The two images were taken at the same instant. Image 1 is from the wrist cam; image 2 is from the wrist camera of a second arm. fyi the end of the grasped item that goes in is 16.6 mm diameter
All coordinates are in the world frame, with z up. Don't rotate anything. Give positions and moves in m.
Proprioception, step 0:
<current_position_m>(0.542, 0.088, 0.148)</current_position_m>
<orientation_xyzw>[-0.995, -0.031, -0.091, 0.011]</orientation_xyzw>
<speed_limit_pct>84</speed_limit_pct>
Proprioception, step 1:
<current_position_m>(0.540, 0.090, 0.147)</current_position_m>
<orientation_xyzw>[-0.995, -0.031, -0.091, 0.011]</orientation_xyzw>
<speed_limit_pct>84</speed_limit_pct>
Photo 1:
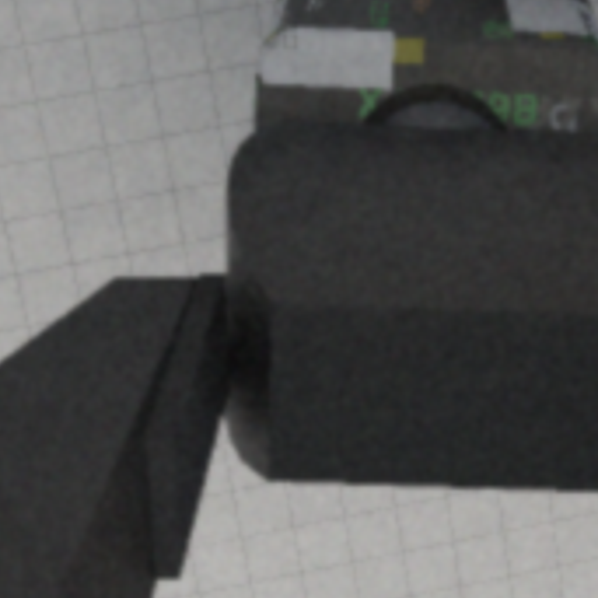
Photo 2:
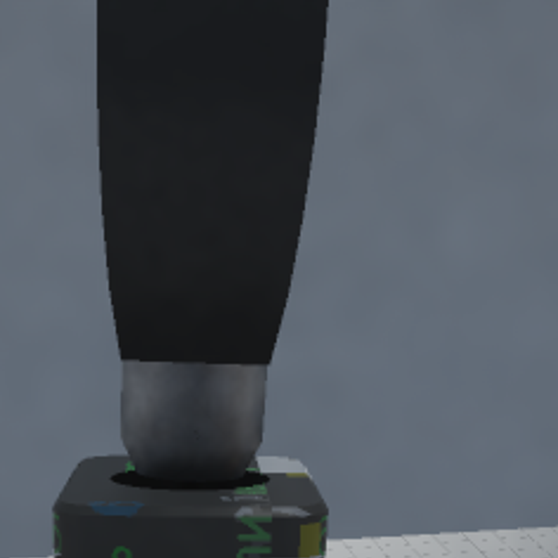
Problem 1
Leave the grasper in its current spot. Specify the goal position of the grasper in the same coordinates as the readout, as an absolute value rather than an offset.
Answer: (0.540, 0.090, 0.147)
